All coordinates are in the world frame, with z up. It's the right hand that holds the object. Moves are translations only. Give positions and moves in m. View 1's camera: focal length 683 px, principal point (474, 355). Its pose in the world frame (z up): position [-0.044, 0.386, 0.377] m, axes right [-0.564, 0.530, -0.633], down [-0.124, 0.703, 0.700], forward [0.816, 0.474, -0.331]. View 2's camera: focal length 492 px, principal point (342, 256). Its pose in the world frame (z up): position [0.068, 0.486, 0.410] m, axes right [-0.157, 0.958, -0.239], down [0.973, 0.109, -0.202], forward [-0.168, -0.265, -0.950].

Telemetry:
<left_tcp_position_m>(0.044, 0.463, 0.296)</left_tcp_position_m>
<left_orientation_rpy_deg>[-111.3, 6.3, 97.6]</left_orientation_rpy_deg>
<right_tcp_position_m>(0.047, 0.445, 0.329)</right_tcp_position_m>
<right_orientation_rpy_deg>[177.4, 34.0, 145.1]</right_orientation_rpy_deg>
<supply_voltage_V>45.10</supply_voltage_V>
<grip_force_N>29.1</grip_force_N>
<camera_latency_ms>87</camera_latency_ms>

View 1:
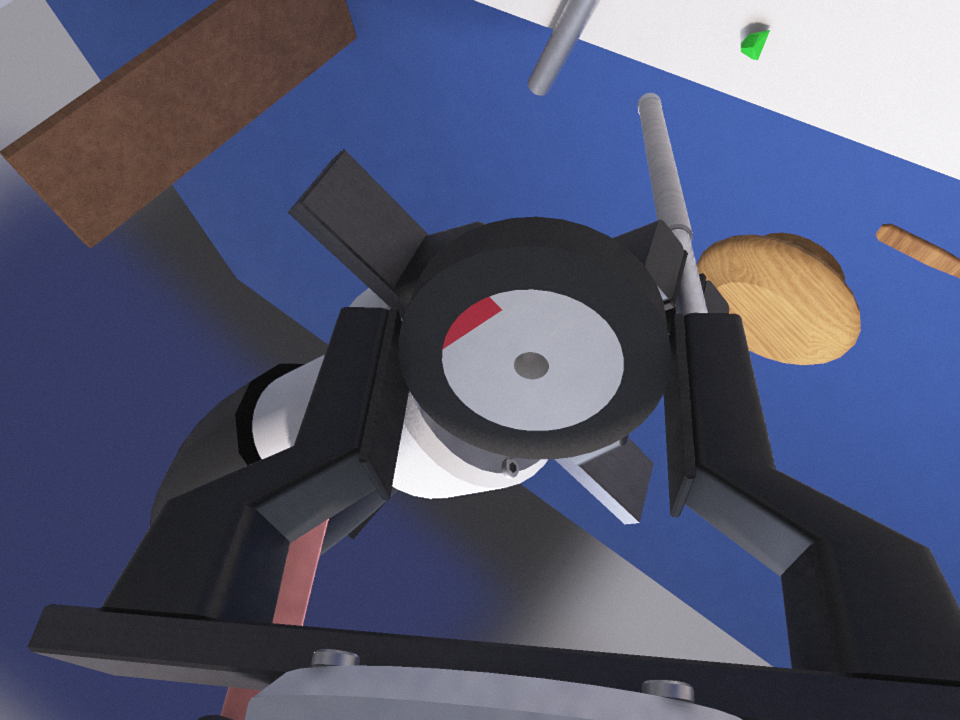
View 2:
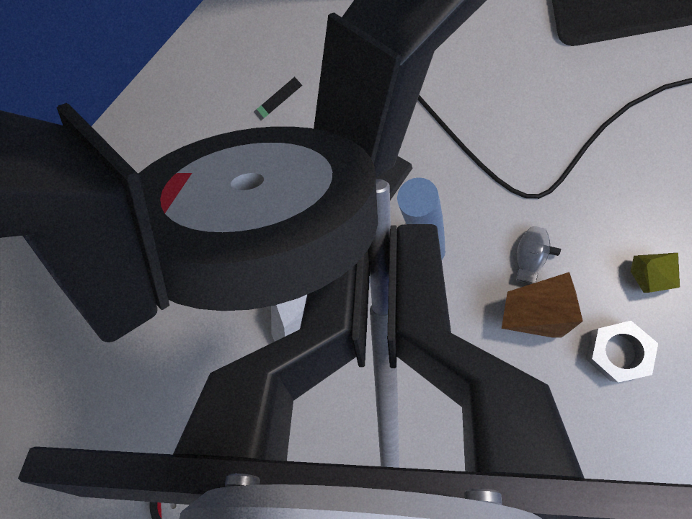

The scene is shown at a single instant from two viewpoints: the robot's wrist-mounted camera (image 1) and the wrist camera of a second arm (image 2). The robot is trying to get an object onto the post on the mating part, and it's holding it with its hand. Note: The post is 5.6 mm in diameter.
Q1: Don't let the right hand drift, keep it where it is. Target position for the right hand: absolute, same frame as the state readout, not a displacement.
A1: (0.047, 0.445, 0.329)
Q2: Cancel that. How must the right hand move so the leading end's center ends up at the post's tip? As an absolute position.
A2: (0.031, 0.462, 0.312)
